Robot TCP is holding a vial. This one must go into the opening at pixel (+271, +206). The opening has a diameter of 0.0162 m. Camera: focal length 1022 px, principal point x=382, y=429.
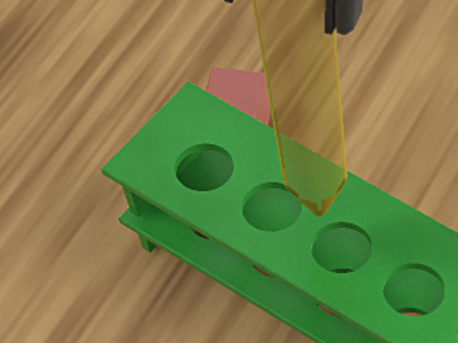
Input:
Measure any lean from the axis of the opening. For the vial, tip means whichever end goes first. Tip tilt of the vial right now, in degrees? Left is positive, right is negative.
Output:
-3°
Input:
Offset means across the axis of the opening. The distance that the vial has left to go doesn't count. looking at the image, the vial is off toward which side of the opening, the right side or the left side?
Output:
the right side
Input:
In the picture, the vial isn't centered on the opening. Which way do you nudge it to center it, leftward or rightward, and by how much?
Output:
Leftward, 12 mm
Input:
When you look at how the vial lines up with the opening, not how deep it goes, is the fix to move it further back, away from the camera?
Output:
Yes
